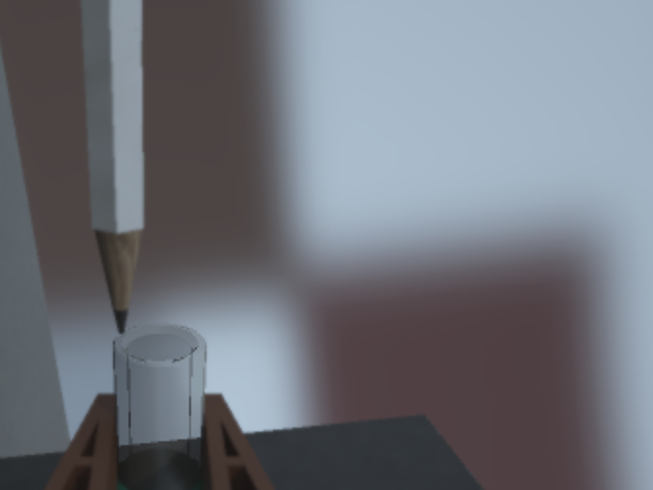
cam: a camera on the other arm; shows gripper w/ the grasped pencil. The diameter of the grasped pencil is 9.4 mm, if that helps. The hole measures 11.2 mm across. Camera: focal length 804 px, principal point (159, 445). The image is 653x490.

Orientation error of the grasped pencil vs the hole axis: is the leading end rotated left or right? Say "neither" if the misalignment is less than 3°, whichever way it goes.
neither

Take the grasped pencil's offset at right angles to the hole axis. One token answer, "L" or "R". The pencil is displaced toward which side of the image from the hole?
L

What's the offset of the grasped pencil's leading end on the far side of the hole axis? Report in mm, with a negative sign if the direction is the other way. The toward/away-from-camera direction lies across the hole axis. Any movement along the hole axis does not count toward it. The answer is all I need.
4

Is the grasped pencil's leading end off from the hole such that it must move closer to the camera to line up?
yes

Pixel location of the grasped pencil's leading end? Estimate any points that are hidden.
(121, 333)

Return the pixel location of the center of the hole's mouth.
(159, 342)

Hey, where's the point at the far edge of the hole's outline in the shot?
(158, 328)

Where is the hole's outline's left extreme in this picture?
(127, 342)

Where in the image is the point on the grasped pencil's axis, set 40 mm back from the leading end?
(114, 86)

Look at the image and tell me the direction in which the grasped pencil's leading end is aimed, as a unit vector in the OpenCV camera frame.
[0.00, 0.83, 0.56]

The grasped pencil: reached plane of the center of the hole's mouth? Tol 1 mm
yes

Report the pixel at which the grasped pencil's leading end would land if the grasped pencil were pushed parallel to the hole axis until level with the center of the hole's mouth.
(121, 333)

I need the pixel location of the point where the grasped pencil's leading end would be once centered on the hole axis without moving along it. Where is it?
(159, 341)
